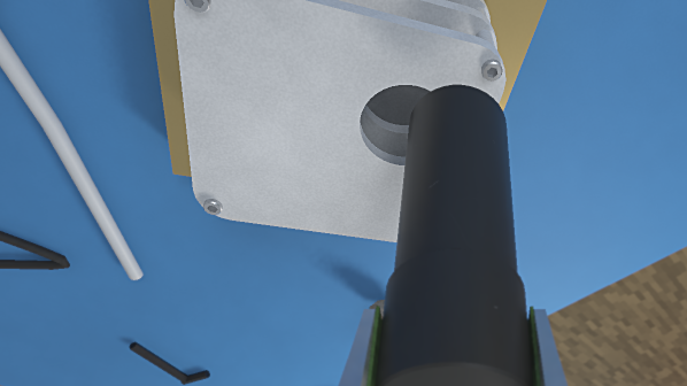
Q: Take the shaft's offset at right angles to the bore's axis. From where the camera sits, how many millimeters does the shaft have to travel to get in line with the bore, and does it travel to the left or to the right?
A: 14 mm, to the left
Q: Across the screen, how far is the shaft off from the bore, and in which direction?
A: 14 mm to the right
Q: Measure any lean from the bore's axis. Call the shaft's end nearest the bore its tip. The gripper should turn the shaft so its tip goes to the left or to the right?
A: So the tip goes to the left.
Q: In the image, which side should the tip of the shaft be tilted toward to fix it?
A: Left
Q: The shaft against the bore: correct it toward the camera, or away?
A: away
